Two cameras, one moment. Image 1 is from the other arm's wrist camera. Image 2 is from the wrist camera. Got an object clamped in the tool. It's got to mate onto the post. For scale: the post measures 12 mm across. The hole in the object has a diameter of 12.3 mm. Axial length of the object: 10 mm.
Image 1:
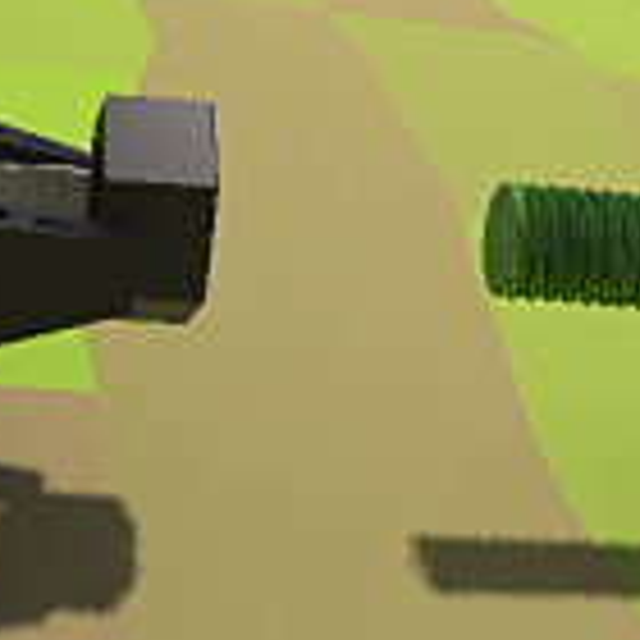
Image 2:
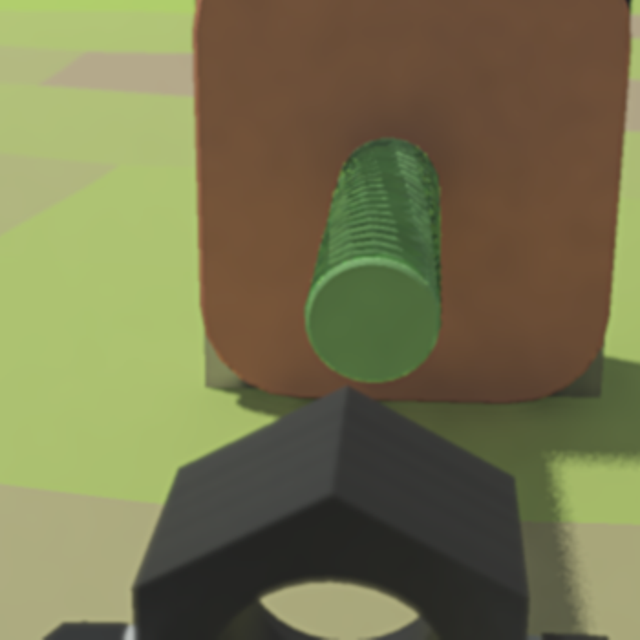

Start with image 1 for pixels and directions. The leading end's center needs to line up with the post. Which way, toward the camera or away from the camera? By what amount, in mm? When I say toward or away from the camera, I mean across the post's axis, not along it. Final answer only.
away, 0.1 mm
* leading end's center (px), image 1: (200, 215)
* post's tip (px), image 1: (498, 239)
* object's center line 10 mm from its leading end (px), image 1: (96, 208)
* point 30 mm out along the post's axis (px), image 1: (196, 215)
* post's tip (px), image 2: (372, 323)
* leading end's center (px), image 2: (346, 552)
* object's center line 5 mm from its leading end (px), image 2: (338, 613)
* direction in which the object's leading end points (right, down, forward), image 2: [0.00, -0.26, 0.97]
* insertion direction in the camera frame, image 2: [0.00, -0.26, 0.97]
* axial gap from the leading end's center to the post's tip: 29.5 mm
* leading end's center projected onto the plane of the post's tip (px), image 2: (373, 322)
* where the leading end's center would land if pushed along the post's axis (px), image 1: (498, 238)
